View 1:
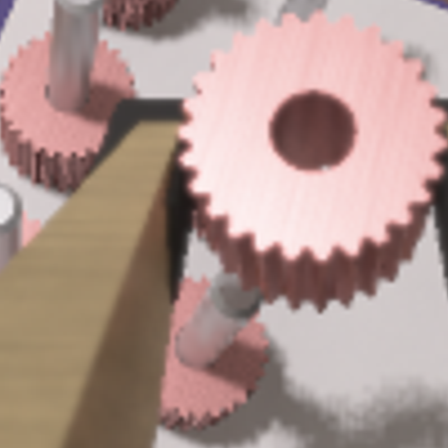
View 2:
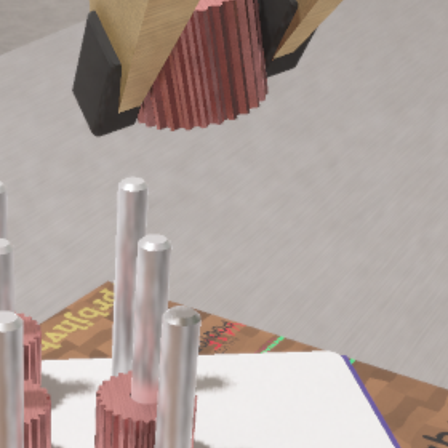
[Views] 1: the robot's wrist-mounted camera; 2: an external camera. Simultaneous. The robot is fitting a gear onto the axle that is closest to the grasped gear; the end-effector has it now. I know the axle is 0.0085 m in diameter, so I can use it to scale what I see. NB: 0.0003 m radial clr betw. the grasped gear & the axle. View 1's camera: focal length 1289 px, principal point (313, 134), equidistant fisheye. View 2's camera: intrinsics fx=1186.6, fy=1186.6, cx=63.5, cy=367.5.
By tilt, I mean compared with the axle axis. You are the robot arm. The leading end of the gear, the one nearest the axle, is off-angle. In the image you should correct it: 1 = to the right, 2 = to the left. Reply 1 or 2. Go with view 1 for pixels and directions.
2
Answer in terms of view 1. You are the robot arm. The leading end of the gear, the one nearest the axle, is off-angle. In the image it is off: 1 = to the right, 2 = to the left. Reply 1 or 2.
1
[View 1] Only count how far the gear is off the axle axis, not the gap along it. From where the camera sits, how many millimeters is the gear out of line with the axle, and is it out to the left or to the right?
0.8 mm, to the right
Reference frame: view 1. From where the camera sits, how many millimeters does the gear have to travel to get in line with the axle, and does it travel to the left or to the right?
0.8 mm, to the left
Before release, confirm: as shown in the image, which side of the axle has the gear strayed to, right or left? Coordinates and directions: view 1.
Right
